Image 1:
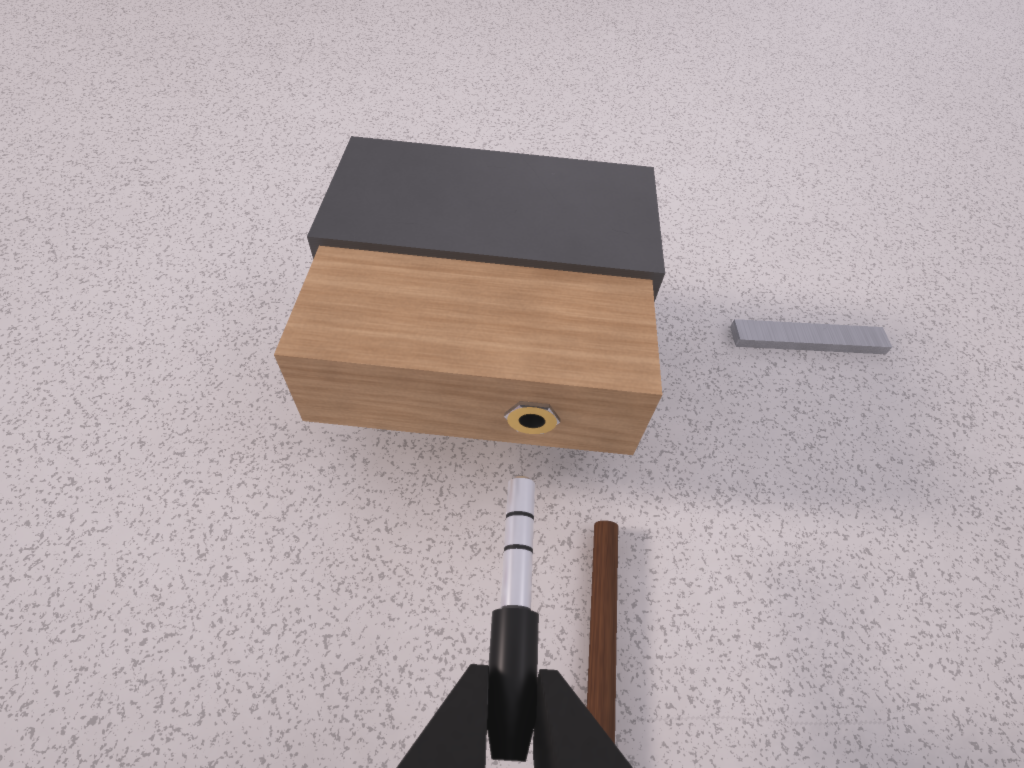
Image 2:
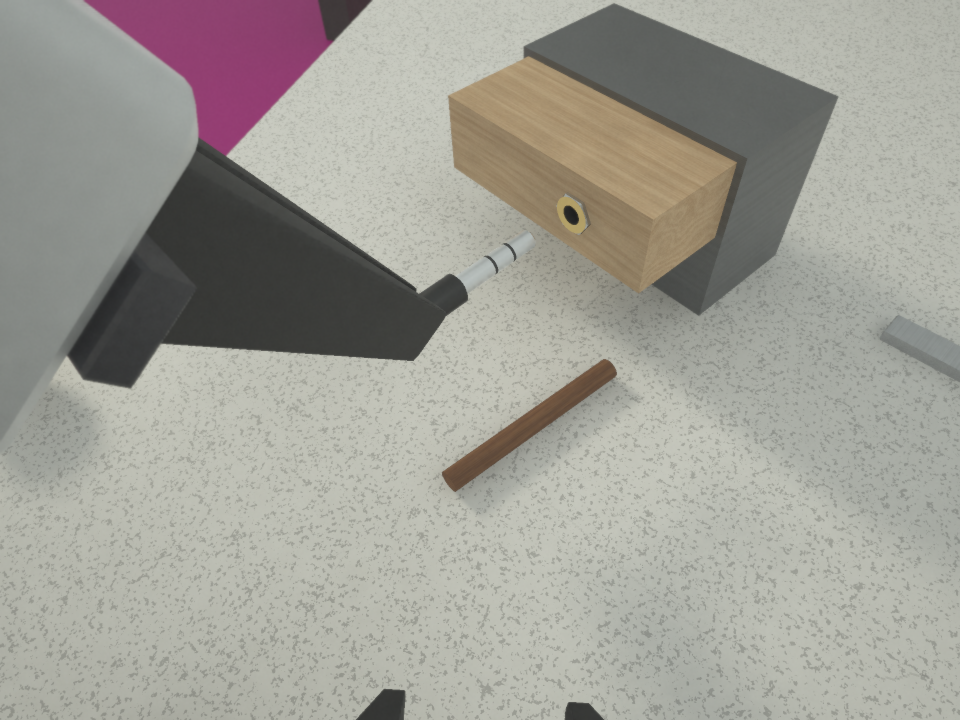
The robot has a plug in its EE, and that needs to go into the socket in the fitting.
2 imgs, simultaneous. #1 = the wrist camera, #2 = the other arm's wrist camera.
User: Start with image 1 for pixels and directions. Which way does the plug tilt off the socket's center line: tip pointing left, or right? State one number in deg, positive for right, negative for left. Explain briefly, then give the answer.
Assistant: Tip at (521, 479)
50 mm back along its center line: (510, 726)
If it were straight, that would be at (502, 725)
The difference has a component of 8.0 px right
At about 5.4 px/mm, that's 8.0 / 5.4 = 1.5 mm
Its rear end leans asin(1.5 / 50) = 2° that way, so its tip points left
Answer: -2
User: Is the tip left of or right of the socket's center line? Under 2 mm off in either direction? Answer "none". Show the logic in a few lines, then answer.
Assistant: Tip at (521, 479), socket at (532, 421)
Gap along the axis ≈ 16.4 mm
Pushed straight in, it lands at (526, 421)
Its miss has a component of 5.7 px left
Scale that way ≈ 3.97 px/mm
Offset = 5.7 / 3.97 = 1.4 mm
Answer: none
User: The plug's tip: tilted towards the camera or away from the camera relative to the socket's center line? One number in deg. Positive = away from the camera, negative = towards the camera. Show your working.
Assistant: Tip at (521, 479)
50 mm back along its center line: (510, 726)
If it were straight, that would be at (502, 725)
The difference has a component of 0.7 px away from the camera
At about 0.57 px/mm, that's 0.7 / 0.57 = 1.2 mm
Its rear end leans asin(1.2 / 50) = 1° that way, so its tip points towards the camera
Answer: -1
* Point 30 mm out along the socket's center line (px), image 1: (523, 535)
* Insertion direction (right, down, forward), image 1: [0.08, -0.80, 0.59]
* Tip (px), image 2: (530, 237)
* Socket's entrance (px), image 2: (571, 215)
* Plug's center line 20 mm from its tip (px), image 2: (482, 270)
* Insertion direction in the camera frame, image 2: [0.76, -0.53, 0.38]
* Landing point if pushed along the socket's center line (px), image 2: (567, 213)
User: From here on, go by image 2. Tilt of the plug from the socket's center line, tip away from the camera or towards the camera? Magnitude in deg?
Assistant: 0°
